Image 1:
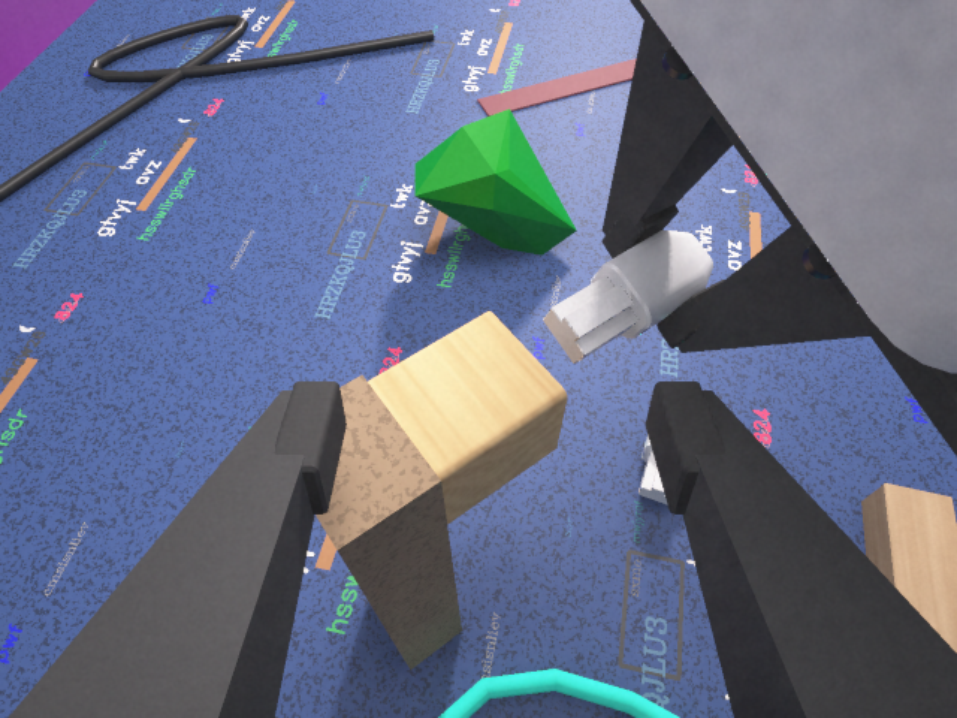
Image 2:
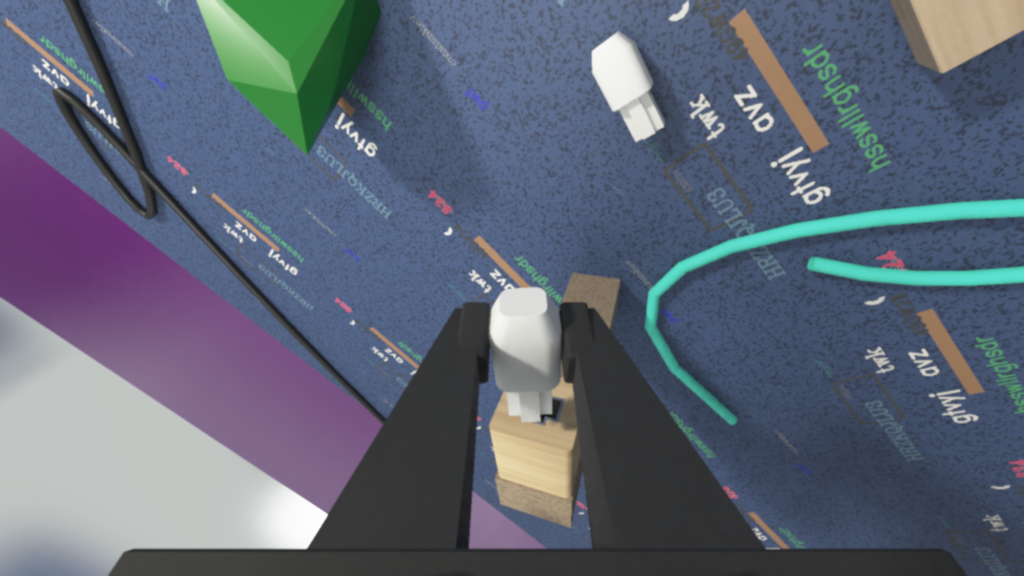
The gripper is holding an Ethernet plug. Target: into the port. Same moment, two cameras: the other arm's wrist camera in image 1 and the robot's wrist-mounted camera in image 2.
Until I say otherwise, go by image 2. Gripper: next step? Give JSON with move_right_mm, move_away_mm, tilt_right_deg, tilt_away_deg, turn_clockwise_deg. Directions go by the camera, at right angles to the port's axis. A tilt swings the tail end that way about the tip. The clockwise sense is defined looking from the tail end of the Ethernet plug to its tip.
{"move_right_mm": 2.8, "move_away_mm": 6.8, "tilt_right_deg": 0, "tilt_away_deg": 0, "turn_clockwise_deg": 19}
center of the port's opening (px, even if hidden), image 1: (523, 381)
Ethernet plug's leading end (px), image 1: (562, 336)
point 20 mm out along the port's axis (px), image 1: (594, 336)
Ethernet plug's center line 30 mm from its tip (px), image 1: (667, 271)
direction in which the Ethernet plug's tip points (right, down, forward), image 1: [-0.81, 0.49, -0.32]
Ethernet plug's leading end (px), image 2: (530, 404)
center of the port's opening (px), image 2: (540, 405)
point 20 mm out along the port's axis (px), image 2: (537, 361)
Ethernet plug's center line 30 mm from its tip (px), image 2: (524, 326)
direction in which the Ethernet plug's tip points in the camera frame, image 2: [0.07, 0.79, 0.62]
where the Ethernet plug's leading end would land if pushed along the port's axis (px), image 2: (531, 425)
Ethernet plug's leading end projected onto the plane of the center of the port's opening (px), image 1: (523, 361)
